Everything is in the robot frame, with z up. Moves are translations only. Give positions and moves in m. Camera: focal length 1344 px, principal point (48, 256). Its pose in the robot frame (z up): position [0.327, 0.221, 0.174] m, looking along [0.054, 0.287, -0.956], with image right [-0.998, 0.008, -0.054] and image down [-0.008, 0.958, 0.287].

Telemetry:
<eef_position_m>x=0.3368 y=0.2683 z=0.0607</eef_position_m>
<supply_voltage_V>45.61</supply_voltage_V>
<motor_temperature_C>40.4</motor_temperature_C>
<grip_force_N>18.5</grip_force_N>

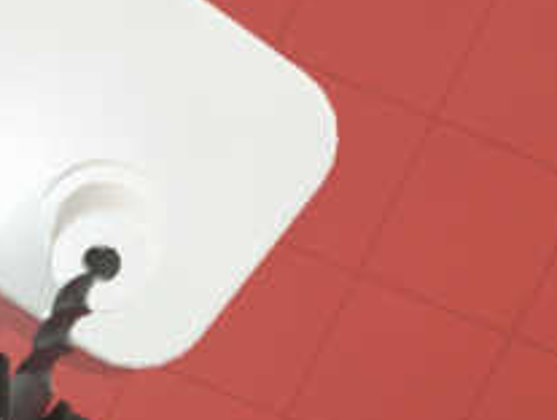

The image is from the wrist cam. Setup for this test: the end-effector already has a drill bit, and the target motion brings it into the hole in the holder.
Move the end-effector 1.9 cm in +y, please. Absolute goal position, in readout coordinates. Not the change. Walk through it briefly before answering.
Now at x=0.3368 y=0.2683 z=0.0607
Move by x=0.0000 y=0.0190 z=0.0000
x: 0.3368 + 0.0000 = 0.3368
y: 0.2683 + 0.0190 = 0.2873
z: 0.0607 + 0.0000 = 0.0607
=> x=0.3368 y=0.2873 z=0.0607
